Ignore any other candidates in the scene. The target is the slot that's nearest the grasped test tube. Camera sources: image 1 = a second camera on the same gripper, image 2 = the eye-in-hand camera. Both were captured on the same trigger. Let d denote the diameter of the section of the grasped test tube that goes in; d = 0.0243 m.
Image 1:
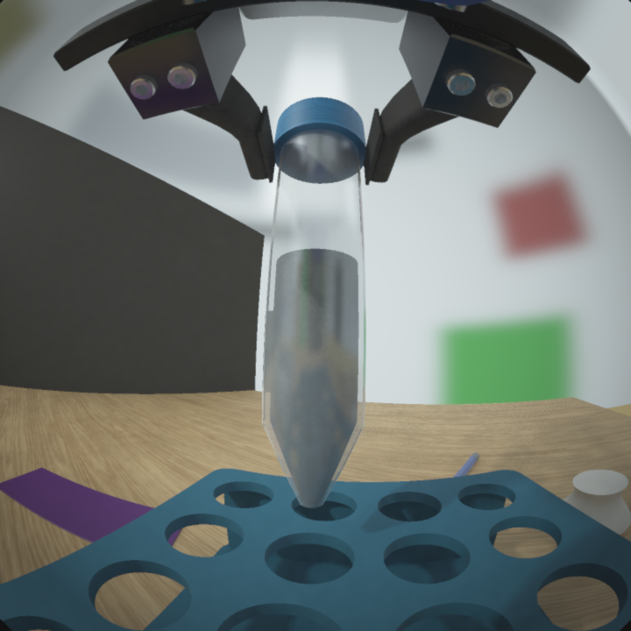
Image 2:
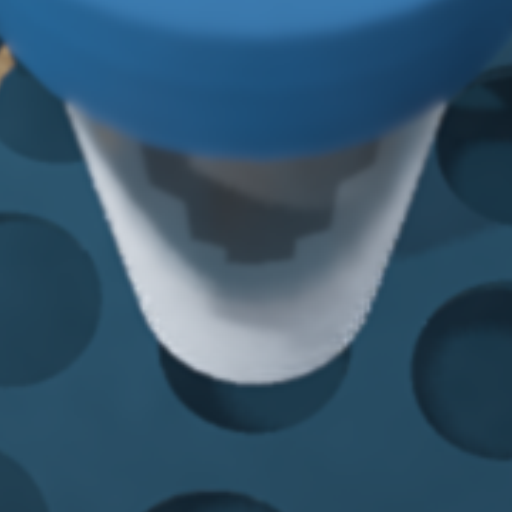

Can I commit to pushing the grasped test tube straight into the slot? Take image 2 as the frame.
Yes. It's lined up and straight, so slide it straight in.
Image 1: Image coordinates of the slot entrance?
[309, 555]
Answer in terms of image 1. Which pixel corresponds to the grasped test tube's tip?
[311, 502]
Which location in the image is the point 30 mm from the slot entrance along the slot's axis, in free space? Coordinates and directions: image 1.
[311, 465]
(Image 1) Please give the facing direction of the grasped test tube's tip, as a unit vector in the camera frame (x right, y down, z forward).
[-0.02, 0.98, -0.18]
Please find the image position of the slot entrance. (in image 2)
[254, 342]
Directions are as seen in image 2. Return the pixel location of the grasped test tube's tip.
[255, 312]
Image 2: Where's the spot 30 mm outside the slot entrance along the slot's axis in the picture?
[254, 290]
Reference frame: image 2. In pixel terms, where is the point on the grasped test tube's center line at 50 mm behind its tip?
[255, 183]
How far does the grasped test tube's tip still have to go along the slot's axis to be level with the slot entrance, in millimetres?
19.2 mm
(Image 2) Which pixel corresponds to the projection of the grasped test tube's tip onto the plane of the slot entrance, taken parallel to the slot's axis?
[255, 343]
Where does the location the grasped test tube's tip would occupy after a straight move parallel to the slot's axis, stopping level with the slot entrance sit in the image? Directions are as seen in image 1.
[310, 555]
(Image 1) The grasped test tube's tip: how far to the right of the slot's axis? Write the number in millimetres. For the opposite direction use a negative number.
0.1
